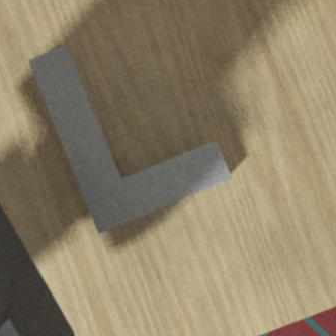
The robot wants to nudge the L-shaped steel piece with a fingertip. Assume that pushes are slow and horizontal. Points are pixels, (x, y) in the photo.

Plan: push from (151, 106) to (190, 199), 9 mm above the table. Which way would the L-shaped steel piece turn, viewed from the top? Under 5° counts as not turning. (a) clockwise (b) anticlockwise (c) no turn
a
